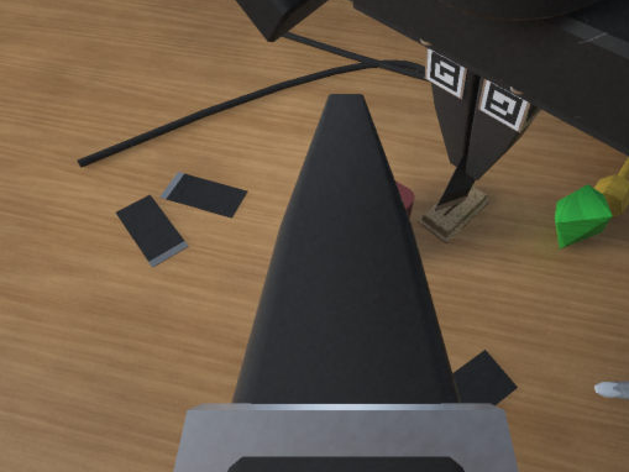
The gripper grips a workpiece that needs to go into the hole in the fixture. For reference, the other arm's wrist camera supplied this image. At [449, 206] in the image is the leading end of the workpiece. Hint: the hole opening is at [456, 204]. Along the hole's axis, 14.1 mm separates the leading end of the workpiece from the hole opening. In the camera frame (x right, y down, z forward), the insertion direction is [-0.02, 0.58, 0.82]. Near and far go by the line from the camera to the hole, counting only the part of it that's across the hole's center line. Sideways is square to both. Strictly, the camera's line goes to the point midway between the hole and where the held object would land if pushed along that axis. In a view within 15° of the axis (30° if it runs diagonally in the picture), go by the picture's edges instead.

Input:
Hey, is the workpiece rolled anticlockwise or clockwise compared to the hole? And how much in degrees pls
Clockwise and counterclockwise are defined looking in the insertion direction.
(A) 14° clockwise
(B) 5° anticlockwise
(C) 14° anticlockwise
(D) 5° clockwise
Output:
A
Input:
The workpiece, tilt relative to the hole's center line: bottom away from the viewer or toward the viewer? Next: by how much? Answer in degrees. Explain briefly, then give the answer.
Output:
If it were straight, the workpiece would be seen about 40° from end-on
It's seen about 52° from end-on
Its top leans 52 - 40 = 12° away from the viewer, so its bottom points toward the viewer
Answer: 12° toward
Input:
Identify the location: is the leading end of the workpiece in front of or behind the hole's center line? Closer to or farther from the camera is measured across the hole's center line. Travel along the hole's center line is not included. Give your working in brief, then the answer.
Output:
Bottom at [449, 206], hole at [456, 204]
Gap along the axis ≈ 14.1 mm
Pushed straight in, it lands at [443, 222]
Its miss has a component of 21.2 px toward the viewer
Scale that way ≈ 1.48 px/mm
Offset = 21.2 / 1.48 = 14.3 mm
Answer: in front
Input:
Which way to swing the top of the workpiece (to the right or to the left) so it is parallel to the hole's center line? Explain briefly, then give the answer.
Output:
Bottom at [449, 206]
20 mm back along its center line: [465, 175]
If it were straight, that would be at [458, 178]
The difference has a component of 5.4 px to the right
At about 2.24 px/mm, that's 5.4 / 2.24 = 2.4 mm
Its top leans asin(2.4 / 20) = 7° that way, so its bottom points to the left
Answer: left
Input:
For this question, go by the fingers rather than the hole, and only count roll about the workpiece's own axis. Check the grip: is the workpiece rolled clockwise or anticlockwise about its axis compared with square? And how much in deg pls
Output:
14° clockwise
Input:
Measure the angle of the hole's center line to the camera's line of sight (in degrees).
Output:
41
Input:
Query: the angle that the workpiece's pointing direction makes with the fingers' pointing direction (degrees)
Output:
24
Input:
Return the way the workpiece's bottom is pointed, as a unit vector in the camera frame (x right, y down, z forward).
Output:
[-0.21, 0.67, 0.71]
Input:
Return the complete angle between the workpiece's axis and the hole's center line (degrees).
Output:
13
